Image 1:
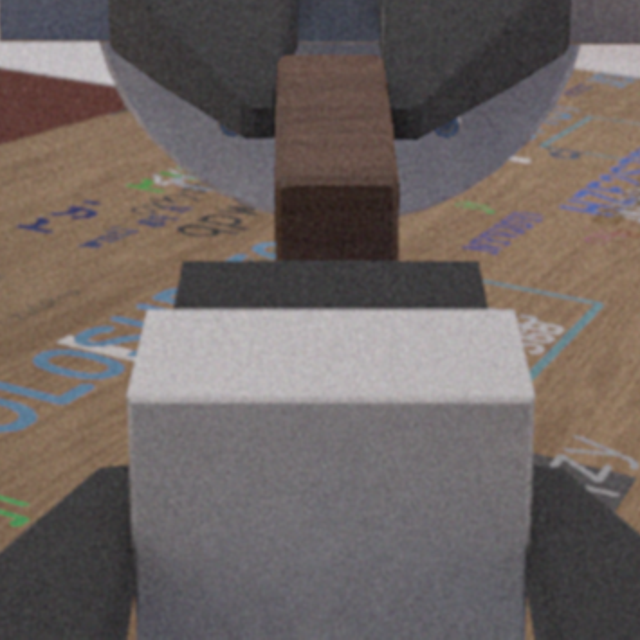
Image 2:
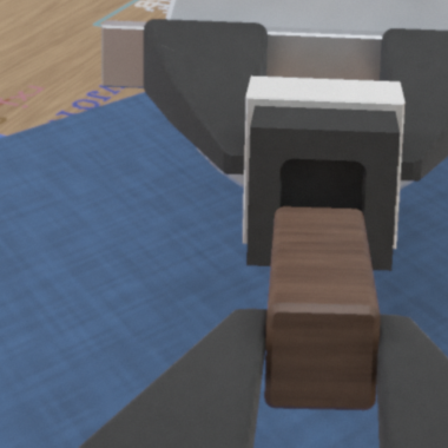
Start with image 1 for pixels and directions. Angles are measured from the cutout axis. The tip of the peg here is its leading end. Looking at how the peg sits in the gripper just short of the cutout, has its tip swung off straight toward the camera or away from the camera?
Its tip has swung 4° away from the camera.
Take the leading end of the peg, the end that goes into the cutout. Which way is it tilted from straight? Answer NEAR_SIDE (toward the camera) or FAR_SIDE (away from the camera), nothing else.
FAR_SIDE
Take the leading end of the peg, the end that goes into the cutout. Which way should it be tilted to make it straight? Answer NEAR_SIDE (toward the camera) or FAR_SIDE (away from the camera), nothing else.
NEAR_SIDE
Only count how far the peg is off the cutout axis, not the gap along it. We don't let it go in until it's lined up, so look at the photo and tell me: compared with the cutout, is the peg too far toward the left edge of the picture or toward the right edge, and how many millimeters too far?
Toward the right edge, 1 mm
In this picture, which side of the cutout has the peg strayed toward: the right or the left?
It has strayed toward the right.
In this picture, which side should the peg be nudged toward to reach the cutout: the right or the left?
It should be nudged toward the left.
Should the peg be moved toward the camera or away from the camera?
away from the camera
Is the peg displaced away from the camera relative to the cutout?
No
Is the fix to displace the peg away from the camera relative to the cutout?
Yes
